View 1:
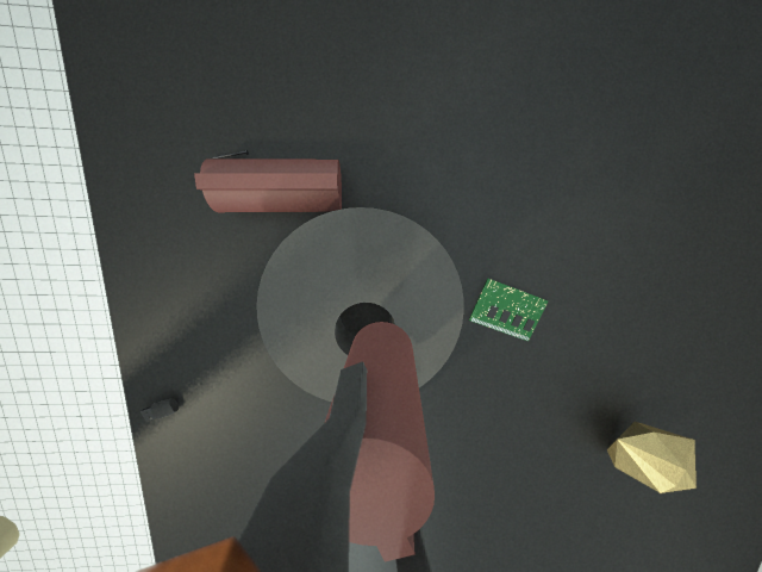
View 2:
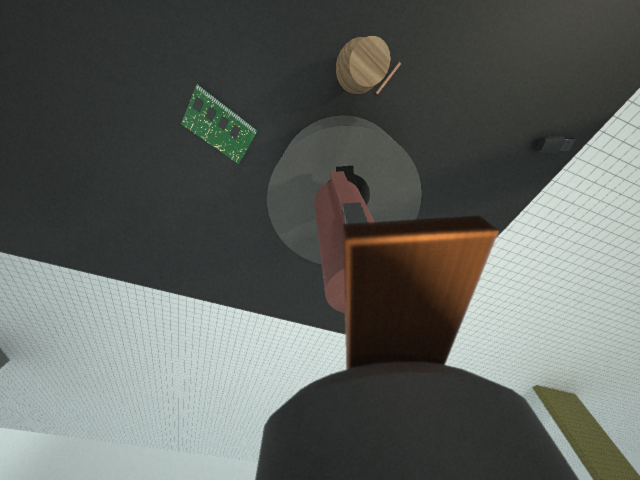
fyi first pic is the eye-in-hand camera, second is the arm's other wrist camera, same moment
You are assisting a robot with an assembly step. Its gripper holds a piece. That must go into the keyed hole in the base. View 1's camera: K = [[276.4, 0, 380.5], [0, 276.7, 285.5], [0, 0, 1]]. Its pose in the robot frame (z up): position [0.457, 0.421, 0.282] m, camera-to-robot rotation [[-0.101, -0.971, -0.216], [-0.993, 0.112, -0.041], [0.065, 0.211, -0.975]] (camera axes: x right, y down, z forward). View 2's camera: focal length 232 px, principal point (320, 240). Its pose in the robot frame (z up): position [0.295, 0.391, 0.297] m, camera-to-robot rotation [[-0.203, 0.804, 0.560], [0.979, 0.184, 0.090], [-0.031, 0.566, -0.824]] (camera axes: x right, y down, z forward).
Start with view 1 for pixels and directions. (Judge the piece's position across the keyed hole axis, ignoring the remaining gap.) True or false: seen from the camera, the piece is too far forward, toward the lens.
False
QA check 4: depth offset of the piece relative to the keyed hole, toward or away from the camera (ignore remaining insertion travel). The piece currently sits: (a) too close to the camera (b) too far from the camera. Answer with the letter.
b
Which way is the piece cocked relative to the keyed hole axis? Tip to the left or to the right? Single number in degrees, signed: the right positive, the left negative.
6
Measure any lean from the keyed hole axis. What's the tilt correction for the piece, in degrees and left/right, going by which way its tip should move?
6° left
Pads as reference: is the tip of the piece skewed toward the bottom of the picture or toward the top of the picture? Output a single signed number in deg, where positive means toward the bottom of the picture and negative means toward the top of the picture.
4
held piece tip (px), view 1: (382, 350)
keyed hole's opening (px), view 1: (365, 332)
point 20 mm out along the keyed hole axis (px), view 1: (365, 343)
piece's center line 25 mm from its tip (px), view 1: (380, 370)
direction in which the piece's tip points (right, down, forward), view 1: [0.05, -0.21, 0.98]
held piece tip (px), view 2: (337, 201)
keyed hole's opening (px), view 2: (346, 196)
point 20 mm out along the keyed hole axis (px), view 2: (347, 205)
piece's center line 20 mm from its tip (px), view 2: (341, 213)
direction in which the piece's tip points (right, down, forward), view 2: [-0.08, -0.59, 0.80]
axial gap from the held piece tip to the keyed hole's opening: 26 mm
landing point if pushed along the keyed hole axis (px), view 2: (336, 190)
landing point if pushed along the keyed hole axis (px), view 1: (379, 335)
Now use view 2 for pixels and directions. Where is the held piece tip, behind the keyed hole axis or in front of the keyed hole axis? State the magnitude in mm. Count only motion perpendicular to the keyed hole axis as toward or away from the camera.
8 mm in front
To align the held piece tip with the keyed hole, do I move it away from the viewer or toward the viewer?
away
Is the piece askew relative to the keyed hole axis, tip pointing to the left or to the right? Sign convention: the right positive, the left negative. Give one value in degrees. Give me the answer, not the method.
-6
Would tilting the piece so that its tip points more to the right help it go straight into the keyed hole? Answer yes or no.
yes
